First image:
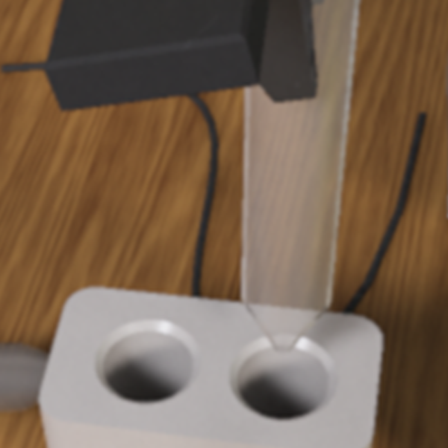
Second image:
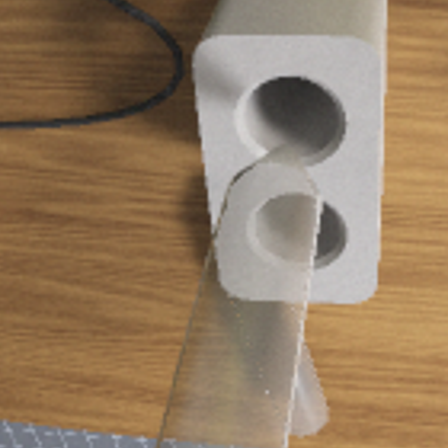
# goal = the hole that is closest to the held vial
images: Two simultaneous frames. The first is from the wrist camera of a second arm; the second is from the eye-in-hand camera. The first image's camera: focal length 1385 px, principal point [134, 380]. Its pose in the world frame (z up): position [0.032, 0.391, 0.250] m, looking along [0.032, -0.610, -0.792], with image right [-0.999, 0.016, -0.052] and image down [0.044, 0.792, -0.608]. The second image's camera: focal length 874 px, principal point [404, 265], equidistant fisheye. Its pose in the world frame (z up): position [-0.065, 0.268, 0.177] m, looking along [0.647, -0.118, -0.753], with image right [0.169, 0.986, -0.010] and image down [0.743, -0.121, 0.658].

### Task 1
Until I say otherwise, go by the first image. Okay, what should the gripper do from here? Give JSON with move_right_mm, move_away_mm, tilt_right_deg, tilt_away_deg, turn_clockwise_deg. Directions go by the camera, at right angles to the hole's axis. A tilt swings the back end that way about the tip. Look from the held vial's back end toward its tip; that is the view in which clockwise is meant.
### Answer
{"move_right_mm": 0.3, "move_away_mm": 0.1, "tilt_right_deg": 0, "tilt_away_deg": -1, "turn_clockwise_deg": 0}
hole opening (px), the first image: [283, 377]
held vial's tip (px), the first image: [283, 344]
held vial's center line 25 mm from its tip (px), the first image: [288, 249]
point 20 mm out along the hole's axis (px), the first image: [287, 307]
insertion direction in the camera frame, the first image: [0.05, 0.61, 0.79]
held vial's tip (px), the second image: [284, 153]
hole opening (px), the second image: [290, 122]
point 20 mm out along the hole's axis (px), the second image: [276, 187]
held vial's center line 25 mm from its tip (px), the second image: [263, 247]
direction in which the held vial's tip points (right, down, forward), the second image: [0.02, -0.66, 0.75]
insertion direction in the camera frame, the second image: [0.01, -0.66, 0.75]
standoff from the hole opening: 9.7 mm
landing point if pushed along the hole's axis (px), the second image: [291, 123]
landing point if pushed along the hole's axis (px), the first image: [281, 377]
